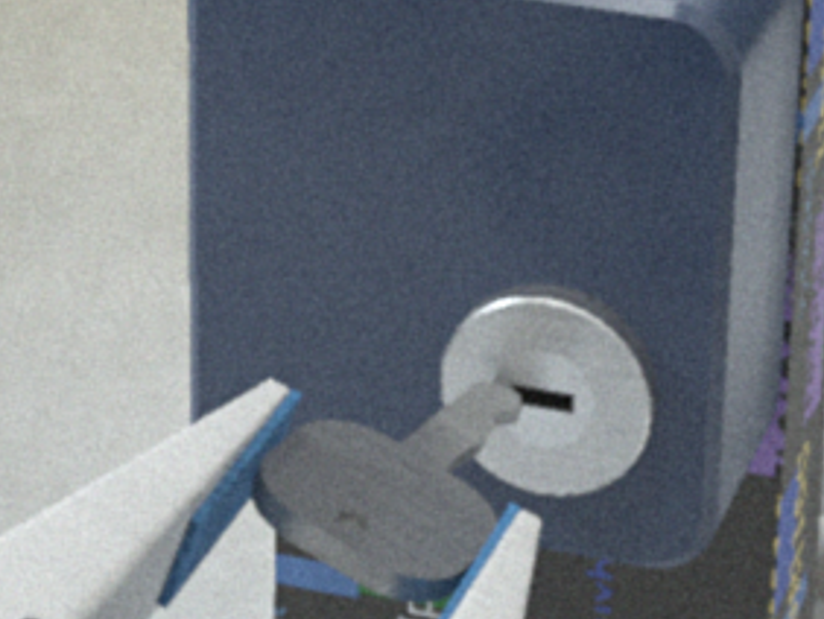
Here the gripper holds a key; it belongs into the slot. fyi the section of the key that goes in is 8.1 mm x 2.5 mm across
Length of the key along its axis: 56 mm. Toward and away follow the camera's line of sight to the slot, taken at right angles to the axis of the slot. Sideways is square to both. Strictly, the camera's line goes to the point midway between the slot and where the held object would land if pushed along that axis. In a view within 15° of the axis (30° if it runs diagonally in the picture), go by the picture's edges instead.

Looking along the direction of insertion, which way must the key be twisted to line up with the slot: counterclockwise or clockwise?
counterclockwise
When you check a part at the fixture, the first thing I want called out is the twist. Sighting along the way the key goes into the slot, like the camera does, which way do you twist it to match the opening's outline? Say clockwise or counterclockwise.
counterclockwise
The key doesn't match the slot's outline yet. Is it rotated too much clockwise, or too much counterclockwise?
It's rotated too much clockwise.
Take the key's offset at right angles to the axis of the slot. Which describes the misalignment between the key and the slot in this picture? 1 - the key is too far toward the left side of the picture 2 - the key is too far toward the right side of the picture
1
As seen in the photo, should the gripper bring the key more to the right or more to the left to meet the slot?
It should bring it more to the right.
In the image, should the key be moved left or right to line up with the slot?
Right
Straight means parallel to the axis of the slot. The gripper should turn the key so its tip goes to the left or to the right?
So the tip goes to the left.
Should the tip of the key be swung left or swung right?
It should be swung left.
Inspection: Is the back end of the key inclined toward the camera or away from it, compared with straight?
The back end is inclined 4° toward the camera.
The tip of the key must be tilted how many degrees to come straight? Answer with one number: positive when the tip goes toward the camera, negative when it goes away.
+4°
